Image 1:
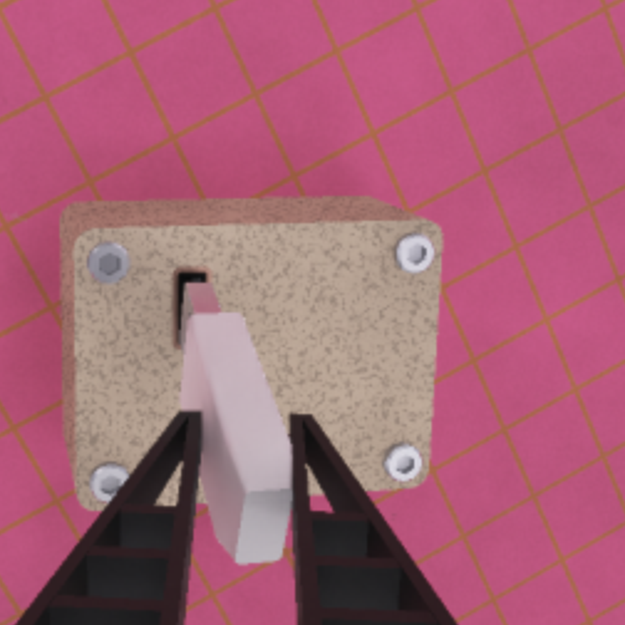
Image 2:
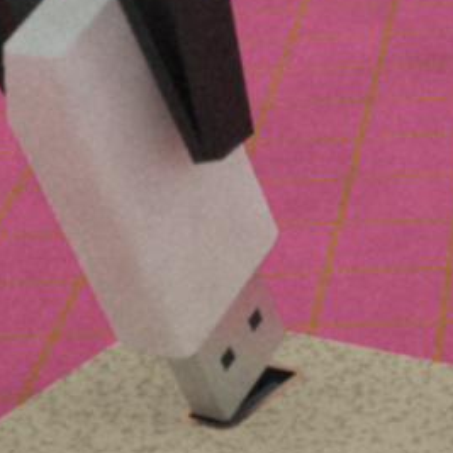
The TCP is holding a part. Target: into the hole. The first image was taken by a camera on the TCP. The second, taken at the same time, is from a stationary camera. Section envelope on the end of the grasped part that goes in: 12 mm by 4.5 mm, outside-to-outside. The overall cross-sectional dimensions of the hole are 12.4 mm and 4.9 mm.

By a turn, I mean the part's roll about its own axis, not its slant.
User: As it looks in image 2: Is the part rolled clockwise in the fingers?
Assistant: yes

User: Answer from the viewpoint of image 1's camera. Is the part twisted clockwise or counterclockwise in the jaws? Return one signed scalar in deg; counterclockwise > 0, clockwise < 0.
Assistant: -6

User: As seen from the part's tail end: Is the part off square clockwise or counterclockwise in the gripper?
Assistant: clockwise

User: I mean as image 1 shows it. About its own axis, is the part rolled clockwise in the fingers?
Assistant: yes
